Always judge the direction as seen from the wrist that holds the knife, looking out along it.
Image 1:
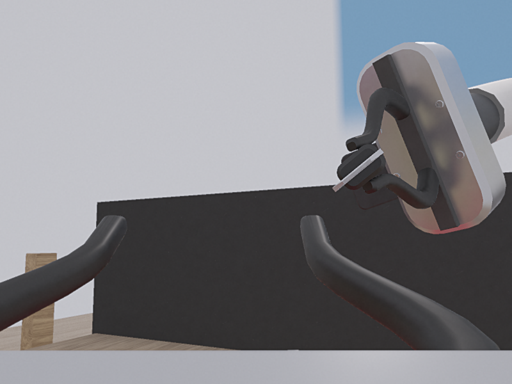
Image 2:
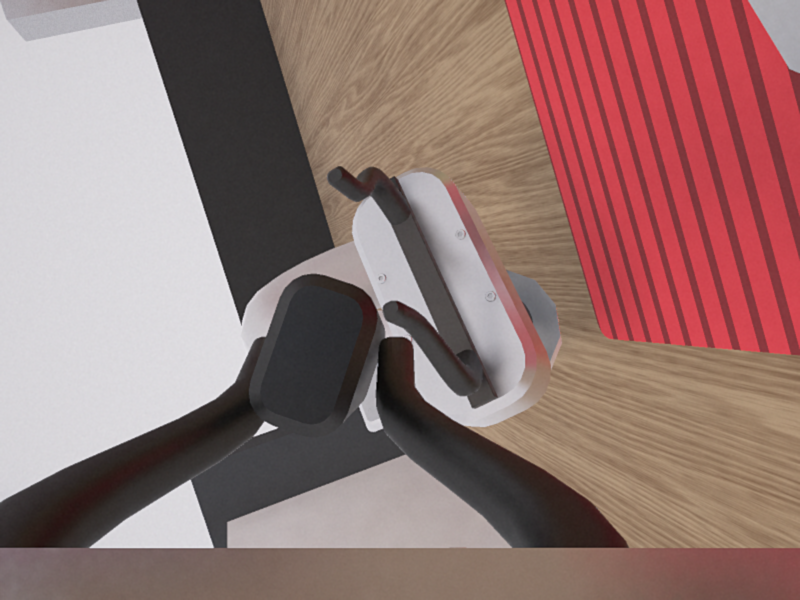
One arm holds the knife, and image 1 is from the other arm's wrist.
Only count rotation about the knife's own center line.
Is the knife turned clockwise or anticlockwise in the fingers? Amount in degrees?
18 degrees clockwise
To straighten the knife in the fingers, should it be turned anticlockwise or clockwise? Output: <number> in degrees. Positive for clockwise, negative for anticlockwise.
-18
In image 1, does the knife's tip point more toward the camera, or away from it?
Toward
